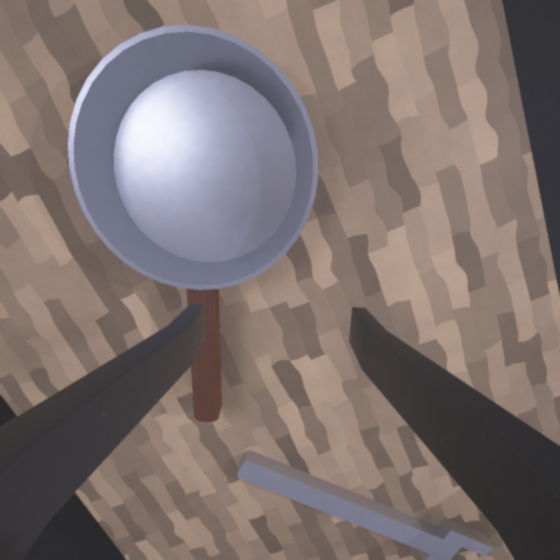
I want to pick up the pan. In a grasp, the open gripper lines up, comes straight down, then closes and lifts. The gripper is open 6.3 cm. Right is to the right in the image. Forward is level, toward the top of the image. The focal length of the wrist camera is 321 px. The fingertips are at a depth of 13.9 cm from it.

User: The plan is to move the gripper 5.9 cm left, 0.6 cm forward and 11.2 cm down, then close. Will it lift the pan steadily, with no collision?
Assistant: No

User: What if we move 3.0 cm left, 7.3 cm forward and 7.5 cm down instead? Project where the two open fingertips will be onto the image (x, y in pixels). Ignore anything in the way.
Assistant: (174, 157) and (280, 160)

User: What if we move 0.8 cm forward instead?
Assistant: (203, 305) and (351, 308)
